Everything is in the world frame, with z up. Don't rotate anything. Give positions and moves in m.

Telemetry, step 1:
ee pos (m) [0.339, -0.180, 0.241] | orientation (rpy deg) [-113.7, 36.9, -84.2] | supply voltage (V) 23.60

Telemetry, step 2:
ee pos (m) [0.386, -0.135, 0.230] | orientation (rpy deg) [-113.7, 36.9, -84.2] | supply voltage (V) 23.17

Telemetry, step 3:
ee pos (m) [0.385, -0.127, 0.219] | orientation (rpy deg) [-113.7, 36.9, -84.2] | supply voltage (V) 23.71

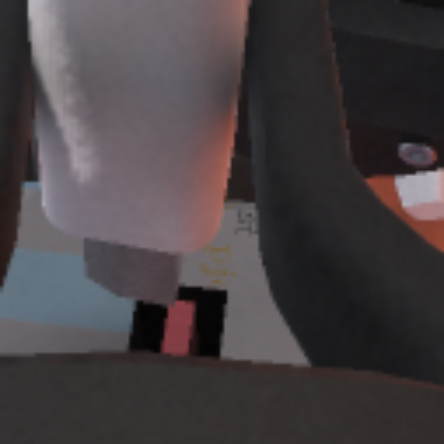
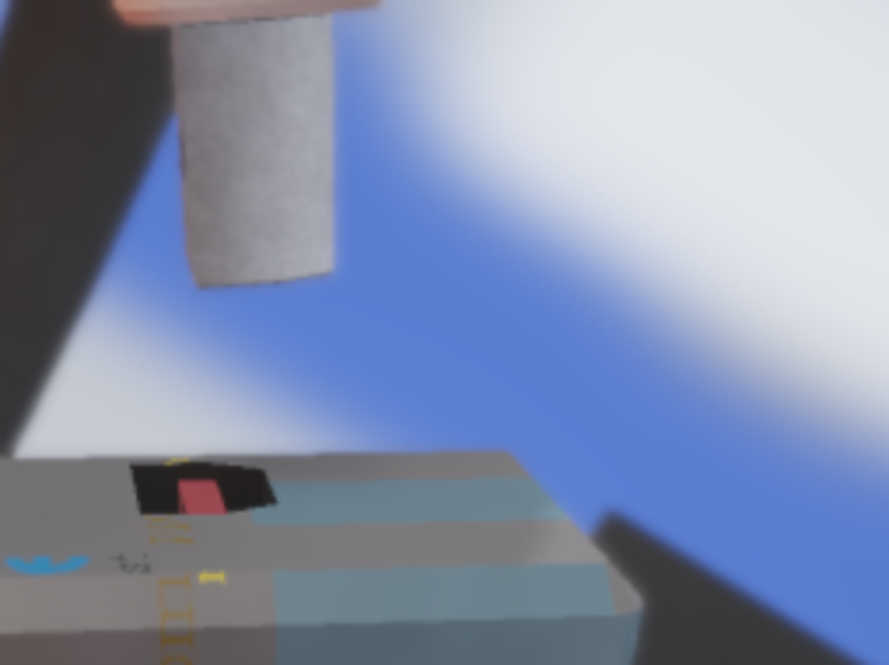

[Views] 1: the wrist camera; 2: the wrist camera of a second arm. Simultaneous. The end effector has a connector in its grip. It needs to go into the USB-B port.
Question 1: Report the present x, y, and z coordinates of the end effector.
[0.385, -0.127, 0.219]
